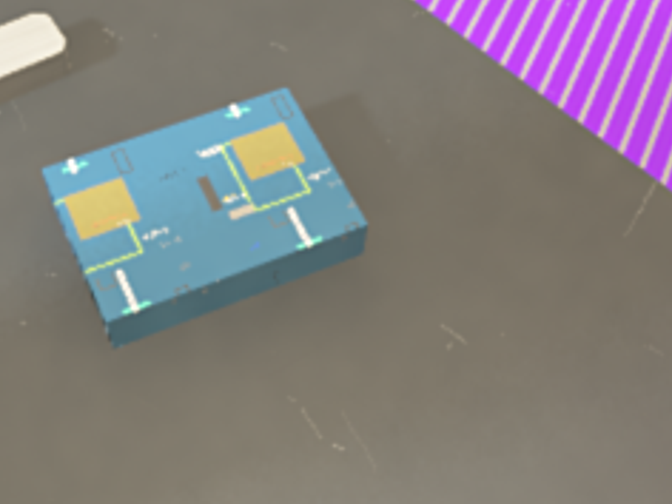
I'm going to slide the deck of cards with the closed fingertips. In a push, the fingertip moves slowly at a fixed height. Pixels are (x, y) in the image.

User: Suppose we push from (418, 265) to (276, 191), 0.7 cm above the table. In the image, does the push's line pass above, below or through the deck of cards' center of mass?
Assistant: Above it

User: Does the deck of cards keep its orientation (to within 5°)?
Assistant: No
